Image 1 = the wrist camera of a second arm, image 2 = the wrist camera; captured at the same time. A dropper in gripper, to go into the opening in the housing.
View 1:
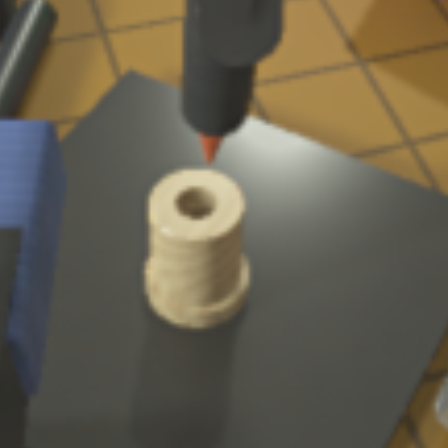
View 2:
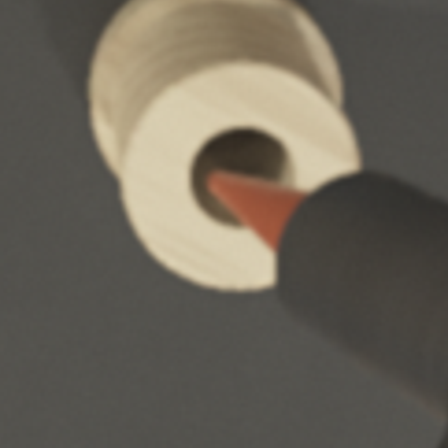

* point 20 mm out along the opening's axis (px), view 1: [196, 148]
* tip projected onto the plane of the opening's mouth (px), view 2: [207, 146]
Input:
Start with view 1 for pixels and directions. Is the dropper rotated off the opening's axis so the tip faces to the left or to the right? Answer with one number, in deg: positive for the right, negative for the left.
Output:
-2
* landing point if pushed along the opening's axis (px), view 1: [209, 192]
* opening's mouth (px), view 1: [196, 202]
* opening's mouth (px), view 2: [242, 177]
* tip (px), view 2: [217, 181]
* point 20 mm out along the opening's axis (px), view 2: [262, 238]
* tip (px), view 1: [209, 159]
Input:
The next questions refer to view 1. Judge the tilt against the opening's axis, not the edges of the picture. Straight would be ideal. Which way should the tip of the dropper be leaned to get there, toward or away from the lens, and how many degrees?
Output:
Toward the lens, 19°
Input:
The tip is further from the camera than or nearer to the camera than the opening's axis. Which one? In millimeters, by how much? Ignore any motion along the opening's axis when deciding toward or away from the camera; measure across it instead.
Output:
further, 3.6 mm
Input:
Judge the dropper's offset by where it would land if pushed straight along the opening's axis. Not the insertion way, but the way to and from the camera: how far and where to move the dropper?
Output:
3.6 mm closer to the camera
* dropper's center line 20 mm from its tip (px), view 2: [309, 232]
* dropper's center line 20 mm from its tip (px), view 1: [213, 124]
